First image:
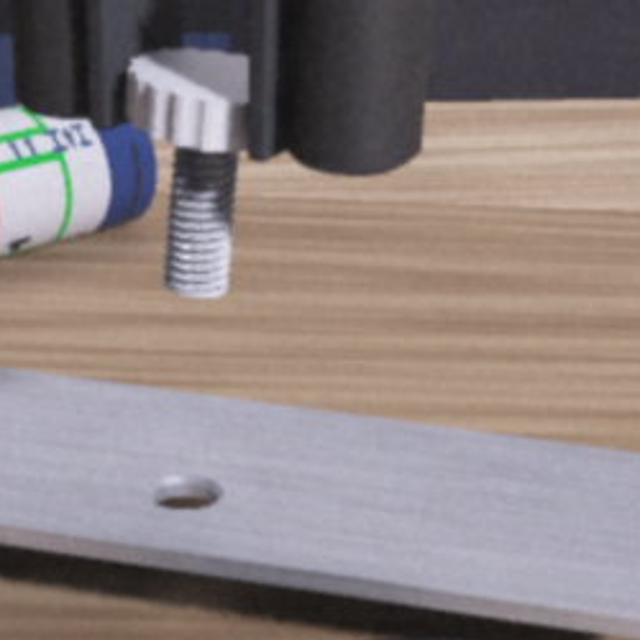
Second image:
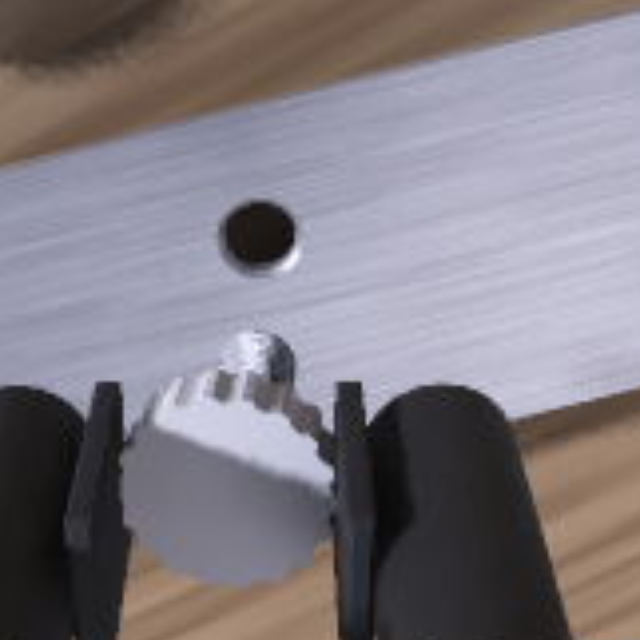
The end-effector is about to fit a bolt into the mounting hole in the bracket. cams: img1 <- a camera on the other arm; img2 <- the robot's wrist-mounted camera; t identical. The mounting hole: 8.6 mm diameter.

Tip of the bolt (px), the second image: (258, 364)
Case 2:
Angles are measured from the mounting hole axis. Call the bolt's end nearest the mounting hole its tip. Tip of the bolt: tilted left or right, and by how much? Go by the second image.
Right by 6°
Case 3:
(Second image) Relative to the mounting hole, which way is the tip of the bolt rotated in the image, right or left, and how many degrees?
Right, 6 degrees
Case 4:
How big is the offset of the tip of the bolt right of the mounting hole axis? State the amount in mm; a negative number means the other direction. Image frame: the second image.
0.1
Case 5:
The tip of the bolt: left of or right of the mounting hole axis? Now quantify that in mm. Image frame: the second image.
Right, 0.1 mm
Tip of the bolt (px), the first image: (194, 285)
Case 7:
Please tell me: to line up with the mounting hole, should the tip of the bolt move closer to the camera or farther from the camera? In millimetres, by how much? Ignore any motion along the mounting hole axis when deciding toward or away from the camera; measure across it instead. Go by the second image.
Closer, 2.7 mm
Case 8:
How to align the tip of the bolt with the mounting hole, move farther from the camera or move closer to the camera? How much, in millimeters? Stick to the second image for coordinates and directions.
Closer, 2.7 mm
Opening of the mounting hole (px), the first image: (184, 492)
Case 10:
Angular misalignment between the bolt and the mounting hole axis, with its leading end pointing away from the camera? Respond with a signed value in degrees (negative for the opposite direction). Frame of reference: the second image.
0
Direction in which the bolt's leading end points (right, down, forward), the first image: [-0.14, 0.81, 0.57]
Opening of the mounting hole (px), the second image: (260, 239)
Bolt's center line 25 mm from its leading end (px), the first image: (212, 80)
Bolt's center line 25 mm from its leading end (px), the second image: (226, 493)
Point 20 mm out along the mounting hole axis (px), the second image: (259, 311)
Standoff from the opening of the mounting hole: 26.9 mm
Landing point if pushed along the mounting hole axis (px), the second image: (260, 260)
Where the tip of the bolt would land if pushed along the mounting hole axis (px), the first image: (195, 484)
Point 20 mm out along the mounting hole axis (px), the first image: (183, 345)
